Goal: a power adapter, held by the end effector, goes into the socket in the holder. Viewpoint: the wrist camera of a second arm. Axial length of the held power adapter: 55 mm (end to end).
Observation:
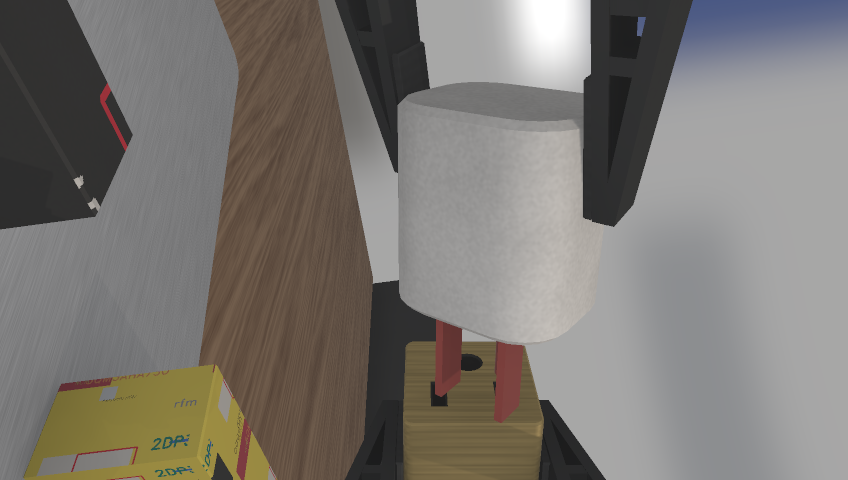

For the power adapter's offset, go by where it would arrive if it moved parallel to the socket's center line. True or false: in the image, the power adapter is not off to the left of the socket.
True
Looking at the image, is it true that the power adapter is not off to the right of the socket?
No
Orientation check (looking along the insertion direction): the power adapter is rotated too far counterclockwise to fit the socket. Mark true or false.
False
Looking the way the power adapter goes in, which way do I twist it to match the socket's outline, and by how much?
Counterclockwise, 36.7°
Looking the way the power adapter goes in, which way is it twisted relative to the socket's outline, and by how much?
Clockwise, 36.7°
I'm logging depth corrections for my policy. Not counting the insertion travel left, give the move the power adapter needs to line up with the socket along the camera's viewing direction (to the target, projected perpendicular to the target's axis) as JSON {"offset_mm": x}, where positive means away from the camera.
{"offset_mm": 9.4}
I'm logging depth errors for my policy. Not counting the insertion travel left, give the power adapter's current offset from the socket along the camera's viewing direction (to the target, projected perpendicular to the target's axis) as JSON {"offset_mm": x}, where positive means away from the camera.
{"offset_mm": -9.4}
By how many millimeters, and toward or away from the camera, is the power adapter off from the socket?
9.4 mm toward the camera.
